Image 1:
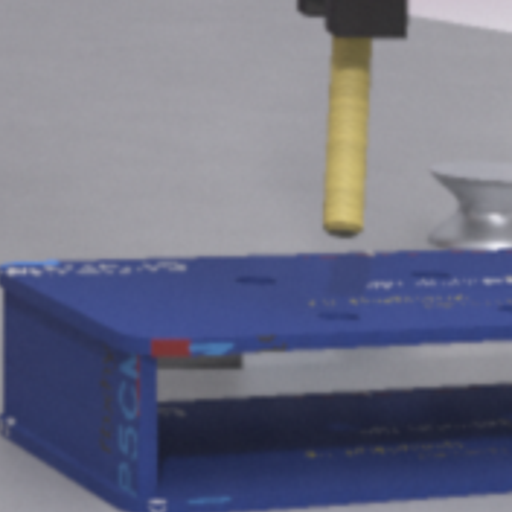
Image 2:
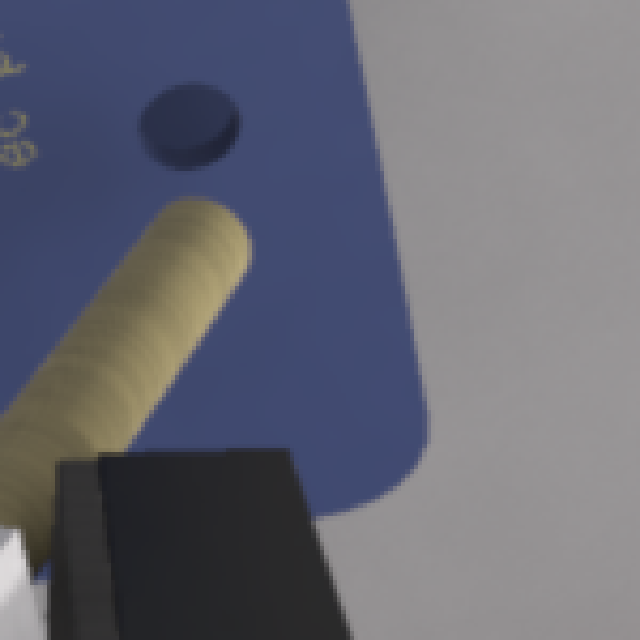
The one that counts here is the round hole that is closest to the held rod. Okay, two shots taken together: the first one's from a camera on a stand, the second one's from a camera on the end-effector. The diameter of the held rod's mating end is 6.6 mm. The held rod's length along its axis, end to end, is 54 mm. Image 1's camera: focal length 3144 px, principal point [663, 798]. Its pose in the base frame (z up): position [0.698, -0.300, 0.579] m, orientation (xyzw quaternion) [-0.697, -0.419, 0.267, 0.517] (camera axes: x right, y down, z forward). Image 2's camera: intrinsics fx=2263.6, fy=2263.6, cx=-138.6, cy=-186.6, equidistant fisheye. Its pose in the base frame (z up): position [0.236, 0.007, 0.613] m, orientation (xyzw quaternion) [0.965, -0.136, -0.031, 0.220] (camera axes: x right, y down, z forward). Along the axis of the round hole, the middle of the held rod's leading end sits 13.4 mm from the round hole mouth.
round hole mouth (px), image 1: [338, 316]
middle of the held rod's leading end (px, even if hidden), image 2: [204, 237]
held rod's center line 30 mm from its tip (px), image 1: [351, 56]
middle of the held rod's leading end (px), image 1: [342, 233]

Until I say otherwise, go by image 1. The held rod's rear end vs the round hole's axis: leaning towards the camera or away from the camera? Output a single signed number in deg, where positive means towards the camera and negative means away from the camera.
-27.3

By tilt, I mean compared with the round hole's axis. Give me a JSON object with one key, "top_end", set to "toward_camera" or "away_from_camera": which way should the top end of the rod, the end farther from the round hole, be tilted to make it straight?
{"top_end": "toward_camera"}
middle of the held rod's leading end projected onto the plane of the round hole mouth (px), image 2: [179, 122]
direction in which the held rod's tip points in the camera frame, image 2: [0.45, -0.30, 0.84]
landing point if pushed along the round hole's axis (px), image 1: [340, 315]
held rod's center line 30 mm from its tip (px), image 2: [18, 494]

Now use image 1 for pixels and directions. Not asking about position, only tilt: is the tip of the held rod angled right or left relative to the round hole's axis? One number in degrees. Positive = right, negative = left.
-1.1
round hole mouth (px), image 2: [189, 127]

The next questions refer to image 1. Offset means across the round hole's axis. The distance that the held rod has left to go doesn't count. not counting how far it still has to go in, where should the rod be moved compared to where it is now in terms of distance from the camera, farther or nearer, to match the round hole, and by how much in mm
nearer, 1 mm
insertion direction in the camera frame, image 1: [-0.06, 0.94, 0.32]

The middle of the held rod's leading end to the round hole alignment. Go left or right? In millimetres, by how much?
0 mm
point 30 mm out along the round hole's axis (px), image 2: [251, 411]
